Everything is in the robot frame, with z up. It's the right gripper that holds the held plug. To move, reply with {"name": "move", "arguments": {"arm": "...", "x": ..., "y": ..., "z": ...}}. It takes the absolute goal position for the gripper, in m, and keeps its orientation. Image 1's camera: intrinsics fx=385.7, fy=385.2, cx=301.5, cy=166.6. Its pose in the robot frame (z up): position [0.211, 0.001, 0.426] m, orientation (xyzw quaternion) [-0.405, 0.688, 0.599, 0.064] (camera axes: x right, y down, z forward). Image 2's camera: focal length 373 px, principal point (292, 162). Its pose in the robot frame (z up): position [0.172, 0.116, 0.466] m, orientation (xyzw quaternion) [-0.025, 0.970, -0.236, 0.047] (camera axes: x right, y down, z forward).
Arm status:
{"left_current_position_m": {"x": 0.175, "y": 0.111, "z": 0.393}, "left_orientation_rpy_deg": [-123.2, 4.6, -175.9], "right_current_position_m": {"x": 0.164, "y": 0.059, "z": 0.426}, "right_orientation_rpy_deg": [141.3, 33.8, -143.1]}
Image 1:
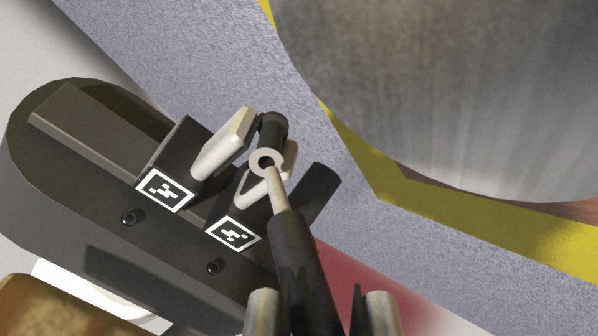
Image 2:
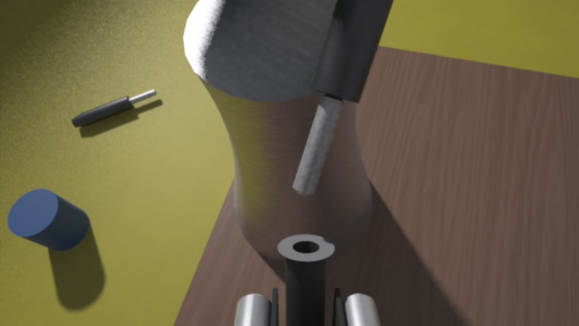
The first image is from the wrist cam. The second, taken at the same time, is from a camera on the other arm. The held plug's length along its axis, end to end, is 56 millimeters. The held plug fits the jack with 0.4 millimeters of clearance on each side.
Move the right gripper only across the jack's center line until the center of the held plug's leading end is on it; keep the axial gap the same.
{"name": "move", "arguments": {"arm": "right", "x": 0.163, "y": 0.062, "z": 0.429}}
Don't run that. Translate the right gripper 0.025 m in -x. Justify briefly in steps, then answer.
Now at {"x": 0.164, "y": 0.059, "z": 0.426}
Move by {"x": -0.025, "y": 0.000, "z": 0.000}
x: 0.164 - 0.025 = 0.139
y: 0.059 + 0.000 = 0.059
z: 0.426 + 0.000 = 0.426
Answer: {"name": "move", "arguments": {"arm": "right", "x": 0.139, "y": 0.059, "z": 0.426}}
